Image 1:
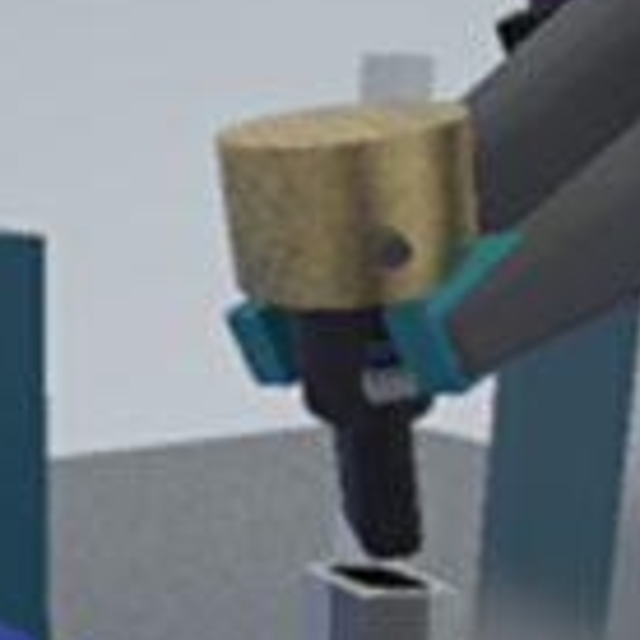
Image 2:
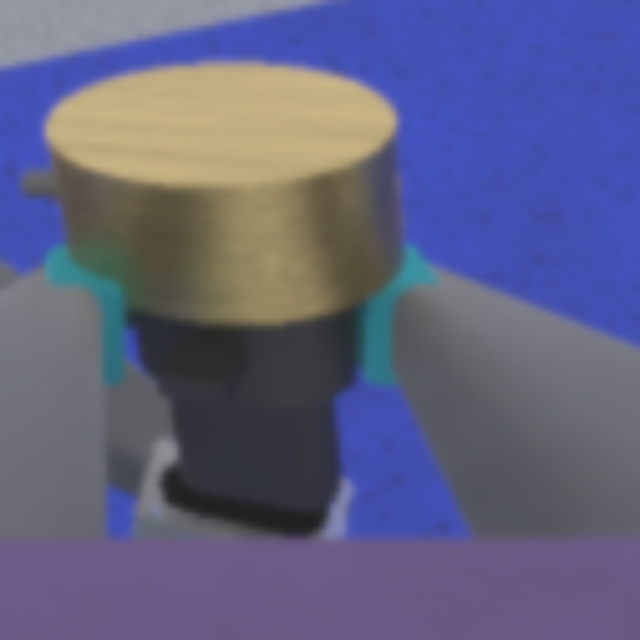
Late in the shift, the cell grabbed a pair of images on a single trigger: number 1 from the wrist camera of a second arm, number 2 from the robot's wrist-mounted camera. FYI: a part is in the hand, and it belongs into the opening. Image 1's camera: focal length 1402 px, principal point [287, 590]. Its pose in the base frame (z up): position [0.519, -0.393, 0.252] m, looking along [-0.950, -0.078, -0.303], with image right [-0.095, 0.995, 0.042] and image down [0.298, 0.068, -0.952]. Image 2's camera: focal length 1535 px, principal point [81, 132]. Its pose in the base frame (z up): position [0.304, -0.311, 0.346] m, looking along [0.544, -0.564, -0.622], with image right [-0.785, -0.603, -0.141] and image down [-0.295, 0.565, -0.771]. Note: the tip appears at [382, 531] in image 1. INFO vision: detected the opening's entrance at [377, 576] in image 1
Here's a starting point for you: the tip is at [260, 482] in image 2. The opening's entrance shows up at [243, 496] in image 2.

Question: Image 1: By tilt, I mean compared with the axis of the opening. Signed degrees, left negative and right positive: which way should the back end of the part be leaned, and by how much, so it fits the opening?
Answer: +6°
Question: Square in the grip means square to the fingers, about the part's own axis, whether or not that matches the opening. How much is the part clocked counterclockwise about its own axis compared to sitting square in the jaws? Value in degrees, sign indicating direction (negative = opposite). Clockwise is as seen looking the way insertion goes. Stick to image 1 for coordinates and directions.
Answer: -25
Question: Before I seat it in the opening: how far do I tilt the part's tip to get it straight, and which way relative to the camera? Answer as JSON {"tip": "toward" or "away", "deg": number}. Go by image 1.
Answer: {"tip": "toward", "deg": 15}
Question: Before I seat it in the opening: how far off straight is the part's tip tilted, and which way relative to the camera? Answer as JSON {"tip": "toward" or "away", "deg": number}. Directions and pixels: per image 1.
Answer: {"tip": "away", "deg": 15}
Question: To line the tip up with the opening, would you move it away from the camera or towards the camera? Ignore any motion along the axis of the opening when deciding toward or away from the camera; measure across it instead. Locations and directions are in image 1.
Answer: Towards
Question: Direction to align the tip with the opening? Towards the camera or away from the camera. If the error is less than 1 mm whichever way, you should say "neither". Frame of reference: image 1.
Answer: Towards
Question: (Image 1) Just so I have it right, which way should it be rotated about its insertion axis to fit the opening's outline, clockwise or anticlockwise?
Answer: Anticlockwise
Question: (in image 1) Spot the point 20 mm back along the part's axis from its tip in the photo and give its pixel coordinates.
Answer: [363, 358]
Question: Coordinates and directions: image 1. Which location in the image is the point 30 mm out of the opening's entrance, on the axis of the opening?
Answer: [380, 301]
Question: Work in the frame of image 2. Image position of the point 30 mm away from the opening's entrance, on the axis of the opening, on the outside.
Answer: [263, 313]
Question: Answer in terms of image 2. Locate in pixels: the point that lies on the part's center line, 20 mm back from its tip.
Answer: [241, 329]
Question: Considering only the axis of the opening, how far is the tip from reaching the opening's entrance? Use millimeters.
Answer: 5 mm
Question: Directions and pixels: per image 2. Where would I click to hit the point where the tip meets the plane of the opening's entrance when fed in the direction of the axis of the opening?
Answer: [257, 508]
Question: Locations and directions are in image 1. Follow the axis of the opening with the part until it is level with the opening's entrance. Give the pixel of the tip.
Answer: [381, 573]
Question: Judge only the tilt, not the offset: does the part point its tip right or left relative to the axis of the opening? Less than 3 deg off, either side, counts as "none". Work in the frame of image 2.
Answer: Right
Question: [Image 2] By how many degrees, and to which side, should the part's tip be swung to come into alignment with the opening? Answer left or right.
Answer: 11 degrees, left
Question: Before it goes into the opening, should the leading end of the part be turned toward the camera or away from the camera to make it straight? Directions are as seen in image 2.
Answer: away
